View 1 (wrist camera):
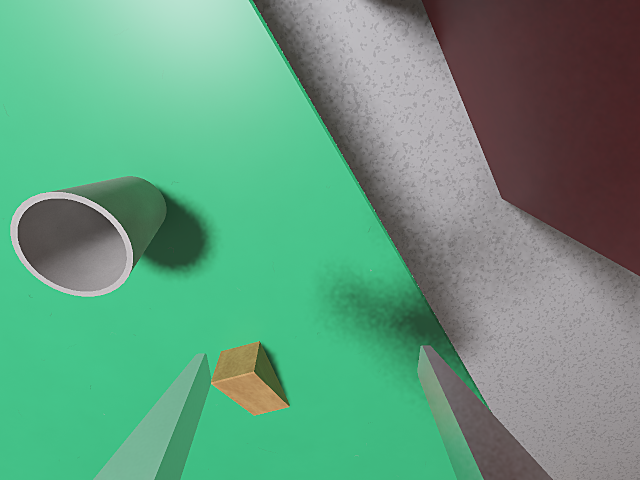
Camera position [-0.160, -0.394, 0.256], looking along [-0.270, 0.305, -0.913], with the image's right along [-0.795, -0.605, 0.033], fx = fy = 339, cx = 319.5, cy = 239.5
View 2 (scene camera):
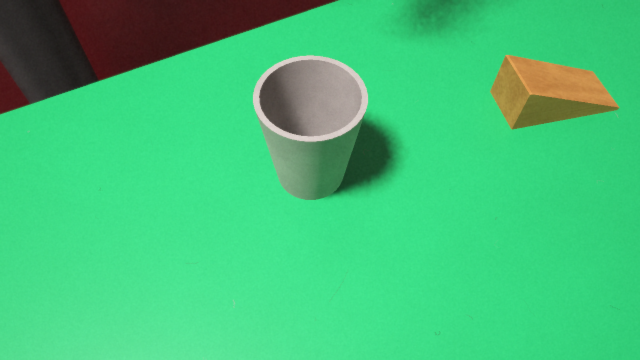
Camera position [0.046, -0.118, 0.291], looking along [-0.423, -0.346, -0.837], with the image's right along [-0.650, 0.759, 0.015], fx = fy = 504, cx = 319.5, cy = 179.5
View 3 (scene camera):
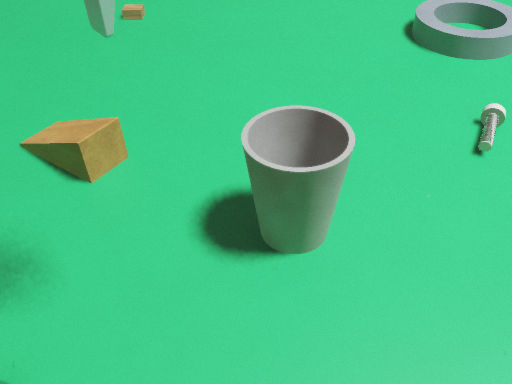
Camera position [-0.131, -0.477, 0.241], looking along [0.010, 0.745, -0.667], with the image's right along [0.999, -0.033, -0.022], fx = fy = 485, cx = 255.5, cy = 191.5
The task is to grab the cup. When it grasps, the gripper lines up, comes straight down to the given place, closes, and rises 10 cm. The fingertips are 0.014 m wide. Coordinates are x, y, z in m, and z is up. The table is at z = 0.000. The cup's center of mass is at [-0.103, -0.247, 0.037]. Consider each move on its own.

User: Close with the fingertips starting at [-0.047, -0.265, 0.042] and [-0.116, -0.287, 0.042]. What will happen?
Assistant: It slips out as the fingers close.

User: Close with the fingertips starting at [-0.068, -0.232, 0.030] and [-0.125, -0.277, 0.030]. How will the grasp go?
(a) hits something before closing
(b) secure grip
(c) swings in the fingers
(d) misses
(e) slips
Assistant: b

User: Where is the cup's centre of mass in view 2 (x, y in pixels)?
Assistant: [310, 139]
